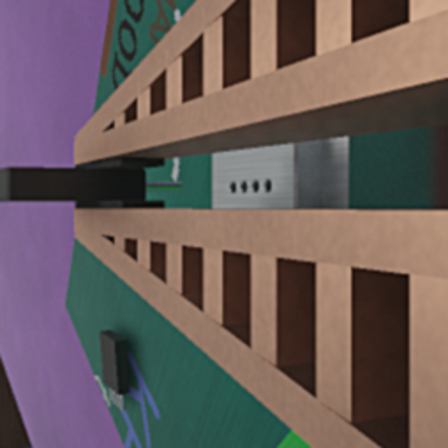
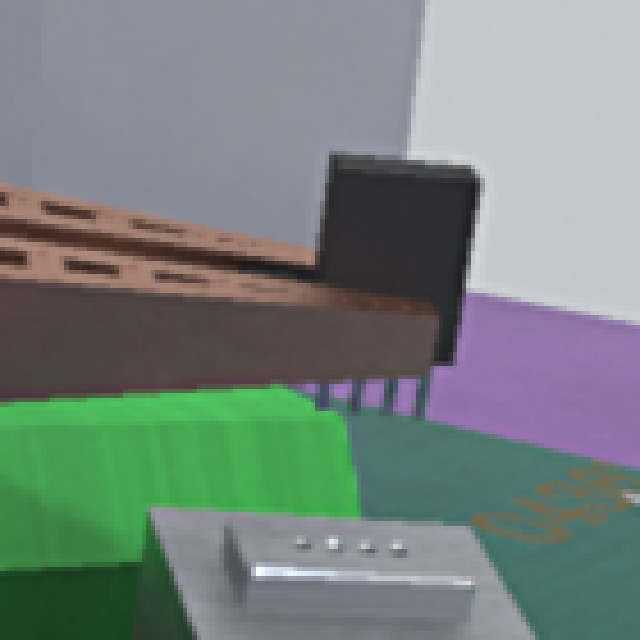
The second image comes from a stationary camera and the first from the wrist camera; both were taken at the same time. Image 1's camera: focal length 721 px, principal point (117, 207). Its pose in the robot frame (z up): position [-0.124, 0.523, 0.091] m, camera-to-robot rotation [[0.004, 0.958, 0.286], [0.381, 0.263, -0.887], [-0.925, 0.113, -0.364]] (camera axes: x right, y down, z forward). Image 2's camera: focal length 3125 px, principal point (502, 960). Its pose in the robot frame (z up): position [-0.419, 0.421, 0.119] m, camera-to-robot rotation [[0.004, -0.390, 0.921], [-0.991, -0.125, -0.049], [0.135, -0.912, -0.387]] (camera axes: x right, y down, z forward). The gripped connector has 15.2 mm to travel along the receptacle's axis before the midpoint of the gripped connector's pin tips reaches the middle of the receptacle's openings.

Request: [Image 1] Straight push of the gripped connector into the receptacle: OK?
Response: Yes. It's lined up and straight, so slide it straight in.

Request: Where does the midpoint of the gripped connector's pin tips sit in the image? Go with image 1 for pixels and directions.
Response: (164, 187)

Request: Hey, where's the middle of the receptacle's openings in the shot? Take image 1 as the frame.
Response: (249, 186)

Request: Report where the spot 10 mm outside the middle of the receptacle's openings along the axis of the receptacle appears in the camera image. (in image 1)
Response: (194, 186)

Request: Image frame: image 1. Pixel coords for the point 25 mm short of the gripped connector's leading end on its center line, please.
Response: (5, 185)

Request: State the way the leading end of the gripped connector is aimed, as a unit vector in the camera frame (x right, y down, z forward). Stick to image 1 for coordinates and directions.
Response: [0.93, 0.00, 0.37]

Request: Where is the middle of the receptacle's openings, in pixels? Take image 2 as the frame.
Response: (350, 547)

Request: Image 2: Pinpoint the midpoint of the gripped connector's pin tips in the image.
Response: (370, 413)

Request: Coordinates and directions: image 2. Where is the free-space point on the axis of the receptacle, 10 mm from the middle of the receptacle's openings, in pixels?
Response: (364, 460)

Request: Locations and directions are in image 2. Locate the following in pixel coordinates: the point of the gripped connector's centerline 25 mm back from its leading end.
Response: (404, 178)

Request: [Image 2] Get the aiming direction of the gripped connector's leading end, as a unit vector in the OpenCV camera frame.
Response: [-0.16, 0.86, 0.48]

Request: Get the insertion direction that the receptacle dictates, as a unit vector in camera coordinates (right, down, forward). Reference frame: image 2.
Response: [-0.16, 0.86, 0.48]

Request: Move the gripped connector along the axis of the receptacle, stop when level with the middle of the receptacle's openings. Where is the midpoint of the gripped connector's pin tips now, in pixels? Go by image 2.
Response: (350, 547)

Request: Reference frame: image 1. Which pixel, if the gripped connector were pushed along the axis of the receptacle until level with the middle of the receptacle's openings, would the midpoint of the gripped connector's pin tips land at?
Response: (249, 188)
